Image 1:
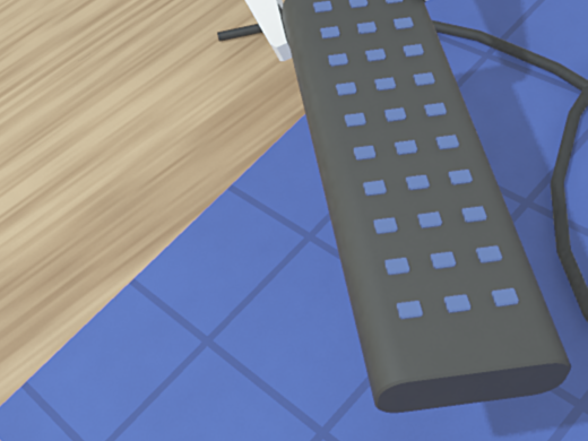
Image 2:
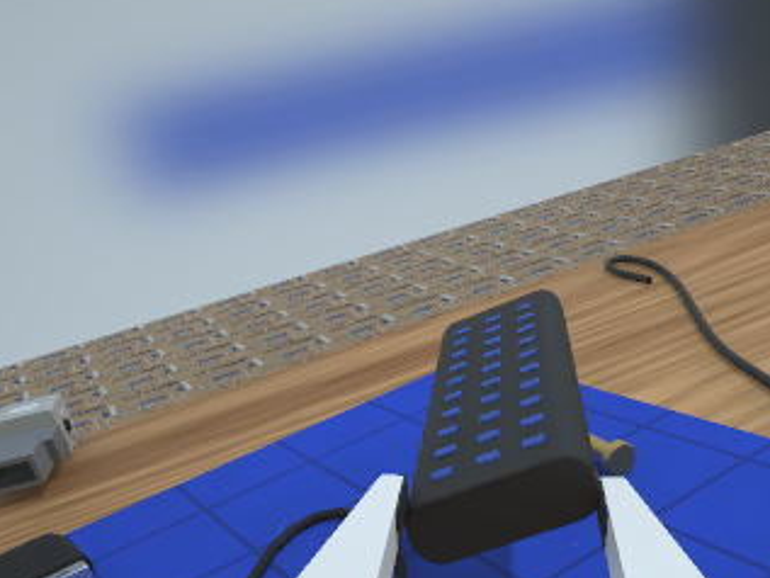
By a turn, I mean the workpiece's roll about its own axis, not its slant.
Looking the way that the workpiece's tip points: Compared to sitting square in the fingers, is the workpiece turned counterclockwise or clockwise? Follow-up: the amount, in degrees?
21.4° counterclockwise
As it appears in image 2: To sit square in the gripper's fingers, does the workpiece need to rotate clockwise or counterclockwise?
Clockwise
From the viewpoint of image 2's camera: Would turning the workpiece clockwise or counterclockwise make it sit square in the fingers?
Clockwise
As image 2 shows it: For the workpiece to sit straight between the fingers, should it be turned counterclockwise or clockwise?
Clockwise
